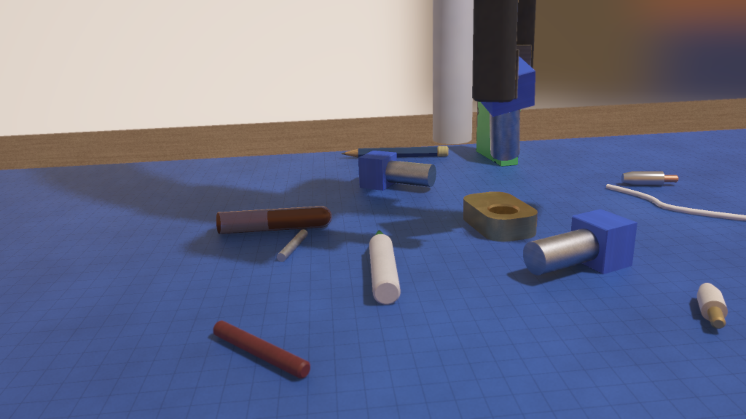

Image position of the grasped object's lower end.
(505, 152)
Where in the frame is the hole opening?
(503, 208)
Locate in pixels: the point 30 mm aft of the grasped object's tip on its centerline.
(504, 109)
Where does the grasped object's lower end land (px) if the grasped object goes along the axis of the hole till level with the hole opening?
(502, 206)
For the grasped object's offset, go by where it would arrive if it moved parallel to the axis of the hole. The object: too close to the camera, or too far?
Too far
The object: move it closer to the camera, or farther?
Closer
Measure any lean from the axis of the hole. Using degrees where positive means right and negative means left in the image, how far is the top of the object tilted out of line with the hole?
-2°
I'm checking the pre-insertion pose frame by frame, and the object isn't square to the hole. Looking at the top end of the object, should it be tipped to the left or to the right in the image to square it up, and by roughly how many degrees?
To the right, about 2°
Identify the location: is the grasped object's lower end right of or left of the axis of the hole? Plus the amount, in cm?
Left, 0.05 cm
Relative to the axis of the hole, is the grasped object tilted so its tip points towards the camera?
No
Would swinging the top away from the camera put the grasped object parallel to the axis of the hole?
Yes
